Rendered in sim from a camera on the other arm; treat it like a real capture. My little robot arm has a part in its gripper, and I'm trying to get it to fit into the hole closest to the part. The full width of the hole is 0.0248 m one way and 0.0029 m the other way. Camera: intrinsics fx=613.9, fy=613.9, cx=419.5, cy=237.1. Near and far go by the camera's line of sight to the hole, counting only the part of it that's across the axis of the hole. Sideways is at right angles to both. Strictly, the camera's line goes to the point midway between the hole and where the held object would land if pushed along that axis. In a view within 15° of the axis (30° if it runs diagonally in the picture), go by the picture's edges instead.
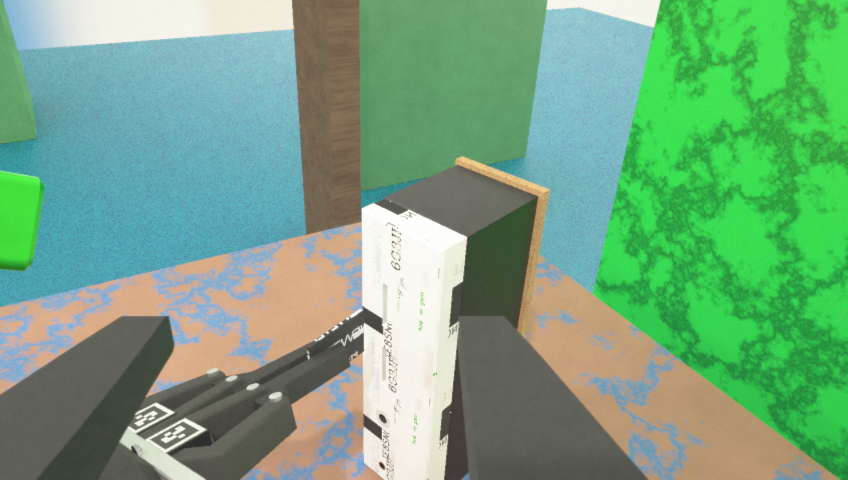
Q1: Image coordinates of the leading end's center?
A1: [362, 330]
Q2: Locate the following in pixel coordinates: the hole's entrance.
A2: [384, 305]
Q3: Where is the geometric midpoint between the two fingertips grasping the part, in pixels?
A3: [332, 352]
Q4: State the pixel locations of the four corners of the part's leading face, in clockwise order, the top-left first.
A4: [360, 308], [363, 310], [364, 350], [361, 348]
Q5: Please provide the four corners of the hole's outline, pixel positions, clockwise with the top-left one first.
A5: [382, 283], [387, 285], [386, 327], [382, 324]
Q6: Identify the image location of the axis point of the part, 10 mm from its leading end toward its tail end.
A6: [347, 341]
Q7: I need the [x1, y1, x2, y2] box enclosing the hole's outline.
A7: [382, 283, 387, 327]
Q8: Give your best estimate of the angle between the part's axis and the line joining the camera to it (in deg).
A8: 57.4°
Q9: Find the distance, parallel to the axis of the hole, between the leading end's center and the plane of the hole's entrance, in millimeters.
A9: 19 mm
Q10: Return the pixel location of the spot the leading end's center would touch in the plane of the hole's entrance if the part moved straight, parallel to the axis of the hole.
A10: [391, 312]
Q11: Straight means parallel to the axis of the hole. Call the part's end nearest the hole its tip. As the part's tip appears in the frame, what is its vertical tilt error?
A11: Tip tilted up
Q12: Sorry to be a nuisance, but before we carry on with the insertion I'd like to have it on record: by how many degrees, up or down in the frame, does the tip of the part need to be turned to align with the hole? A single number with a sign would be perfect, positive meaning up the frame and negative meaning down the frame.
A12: -3.1°
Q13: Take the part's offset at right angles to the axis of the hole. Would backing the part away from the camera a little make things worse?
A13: No
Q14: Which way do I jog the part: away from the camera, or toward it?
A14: away
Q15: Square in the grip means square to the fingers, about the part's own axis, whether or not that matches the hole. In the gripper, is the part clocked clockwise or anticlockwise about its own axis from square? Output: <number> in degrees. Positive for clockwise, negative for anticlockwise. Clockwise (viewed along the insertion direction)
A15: 20.9
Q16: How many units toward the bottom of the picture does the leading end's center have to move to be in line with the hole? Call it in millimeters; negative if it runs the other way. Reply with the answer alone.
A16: -4
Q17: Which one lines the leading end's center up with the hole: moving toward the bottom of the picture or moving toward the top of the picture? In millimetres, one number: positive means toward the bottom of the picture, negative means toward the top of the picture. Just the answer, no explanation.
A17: -4
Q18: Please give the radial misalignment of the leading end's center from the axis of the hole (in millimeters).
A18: 5 mm
